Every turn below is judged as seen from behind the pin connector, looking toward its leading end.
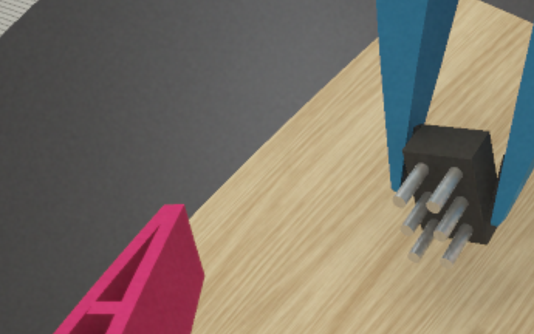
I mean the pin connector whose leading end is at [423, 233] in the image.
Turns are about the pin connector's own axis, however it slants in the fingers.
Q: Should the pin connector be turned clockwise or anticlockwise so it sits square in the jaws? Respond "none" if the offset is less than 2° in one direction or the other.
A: anticlockwise
